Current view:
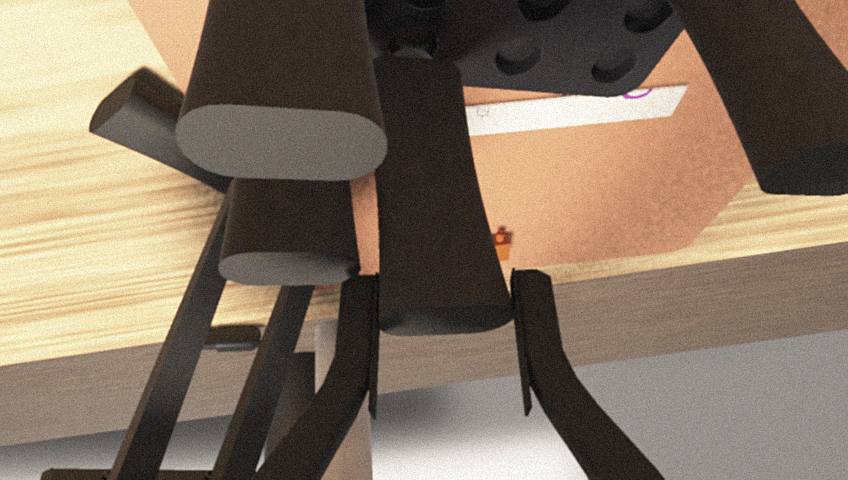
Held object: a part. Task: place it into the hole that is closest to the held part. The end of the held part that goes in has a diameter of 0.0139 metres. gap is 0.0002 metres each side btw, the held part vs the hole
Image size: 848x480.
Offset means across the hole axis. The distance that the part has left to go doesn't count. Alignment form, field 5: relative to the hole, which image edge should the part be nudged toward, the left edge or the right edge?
Right edge
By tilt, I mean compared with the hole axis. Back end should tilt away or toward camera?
away
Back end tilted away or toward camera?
toward
